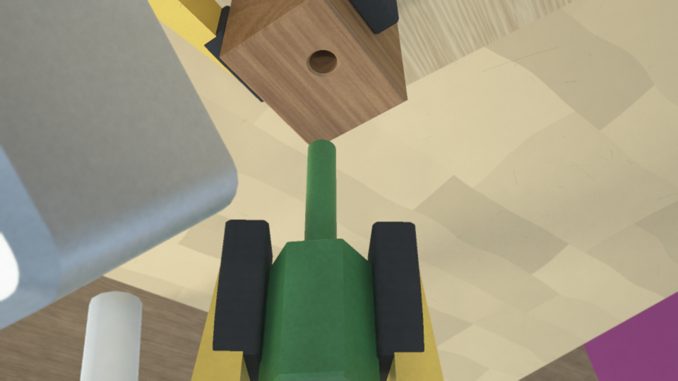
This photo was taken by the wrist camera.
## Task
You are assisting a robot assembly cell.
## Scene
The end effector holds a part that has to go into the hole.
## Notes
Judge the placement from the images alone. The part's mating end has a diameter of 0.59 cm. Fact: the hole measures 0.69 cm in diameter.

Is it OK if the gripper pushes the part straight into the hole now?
Yes. It's lined up and straight, so slide it straight in.
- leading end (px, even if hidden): (321, 147)
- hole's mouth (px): (323, 63)
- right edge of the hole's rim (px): (337, 63)
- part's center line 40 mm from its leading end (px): (319, 314)
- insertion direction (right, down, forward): [-0.01, -0.74, 0.67]
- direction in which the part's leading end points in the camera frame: [-0.01, -0.74, 0.67]
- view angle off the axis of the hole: 36°
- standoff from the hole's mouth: 0.029 m
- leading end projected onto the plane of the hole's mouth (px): (323, 63)
